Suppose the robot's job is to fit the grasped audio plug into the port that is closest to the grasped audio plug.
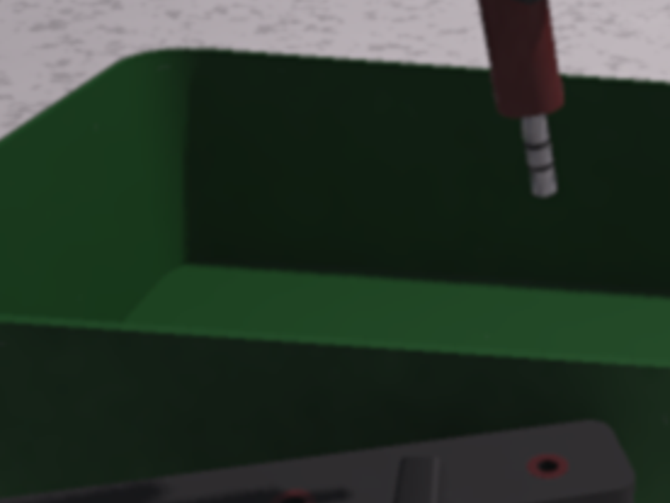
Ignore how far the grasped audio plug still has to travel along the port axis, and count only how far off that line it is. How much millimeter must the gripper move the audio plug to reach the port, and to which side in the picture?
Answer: 1.0 mm to the right

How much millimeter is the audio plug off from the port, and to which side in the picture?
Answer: 1.0 mm to the left

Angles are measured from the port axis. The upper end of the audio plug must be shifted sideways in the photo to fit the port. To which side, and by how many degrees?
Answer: Right, 9.1°

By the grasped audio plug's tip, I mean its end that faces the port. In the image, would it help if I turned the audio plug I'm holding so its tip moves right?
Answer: No

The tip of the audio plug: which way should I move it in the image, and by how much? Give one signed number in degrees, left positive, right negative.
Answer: 9.1°

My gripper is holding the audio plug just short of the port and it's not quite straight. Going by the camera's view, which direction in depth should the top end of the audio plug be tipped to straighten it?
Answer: Away from the camera
